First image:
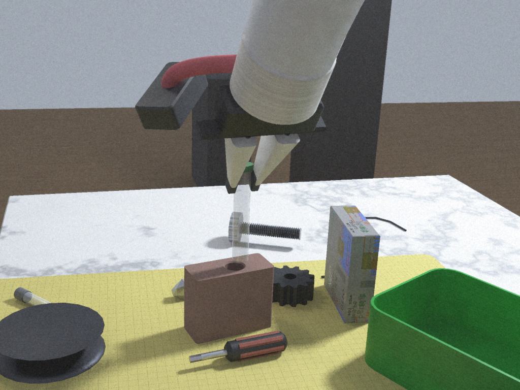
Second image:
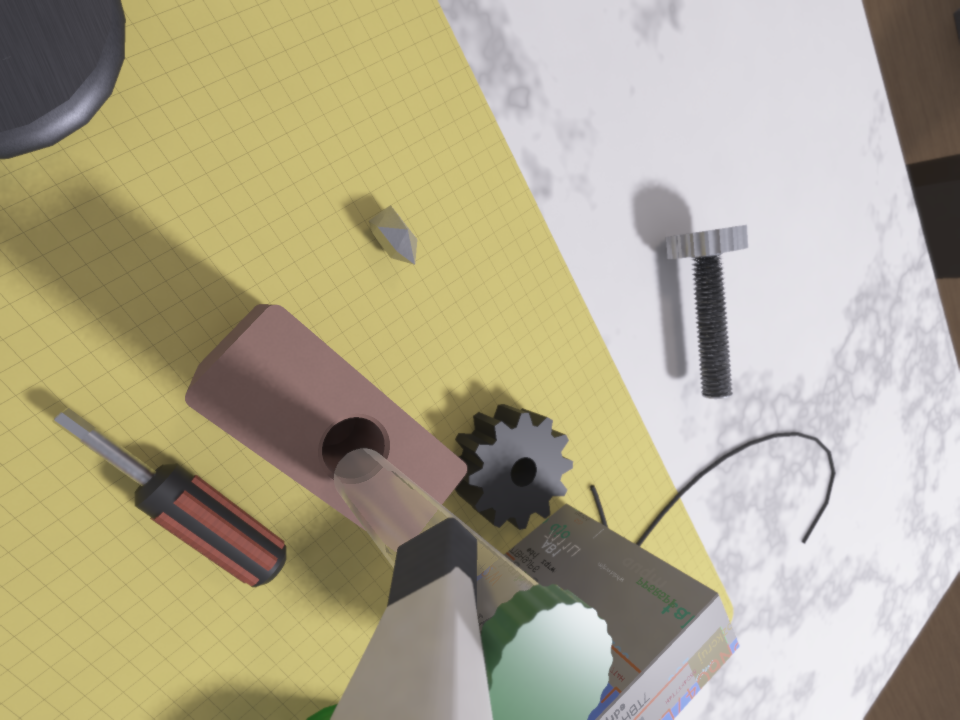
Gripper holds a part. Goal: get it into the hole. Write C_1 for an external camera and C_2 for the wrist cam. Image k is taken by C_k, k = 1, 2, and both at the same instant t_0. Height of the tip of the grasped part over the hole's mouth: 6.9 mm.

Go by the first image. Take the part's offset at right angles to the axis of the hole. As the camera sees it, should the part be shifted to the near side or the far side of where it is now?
the far side
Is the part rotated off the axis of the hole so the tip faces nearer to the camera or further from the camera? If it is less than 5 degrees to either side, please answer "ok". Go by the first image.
ok
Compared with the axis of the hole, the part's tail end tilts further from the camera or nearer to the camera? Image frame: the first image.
Further
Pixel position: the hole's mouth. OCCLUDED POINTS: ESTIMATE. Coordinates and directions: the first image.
[234, 265]
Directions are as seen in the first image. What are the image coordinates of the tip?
[240, 260]
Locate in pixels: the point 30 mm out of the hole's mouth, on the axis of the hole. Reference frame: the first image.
[235, 236]
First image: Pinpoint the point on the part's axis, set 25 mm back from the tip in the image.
[240, 235]
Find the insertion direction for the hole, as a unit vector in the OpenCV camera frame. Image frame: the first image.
[-0.04, 0.94, 0.33]
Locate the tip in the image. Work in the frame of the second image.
[360, 474]
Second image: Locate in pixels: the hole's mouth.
[355, 449]
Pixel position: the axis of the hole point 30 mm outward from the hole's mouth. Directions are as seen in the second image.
[382, 480]
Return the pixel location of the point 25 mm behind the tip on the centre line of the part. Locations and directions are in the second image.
[387, 503]
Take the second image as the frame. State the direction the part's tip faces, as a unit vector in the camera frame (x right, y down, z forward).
[-0.46, -0.08, 0.88]
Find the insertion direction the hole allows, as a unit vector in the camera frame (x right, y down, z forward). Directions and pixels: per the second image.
[-0.43, -0.10, 0.90]
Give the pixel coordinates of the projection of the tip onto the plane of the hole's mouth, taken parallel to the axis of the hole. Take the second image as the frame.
[355, 467]
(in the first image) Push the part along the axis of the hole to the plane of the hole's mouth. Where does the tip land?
[239, 266]
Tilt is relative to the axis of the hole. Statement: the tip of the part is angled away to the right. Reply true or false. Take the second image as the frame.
false
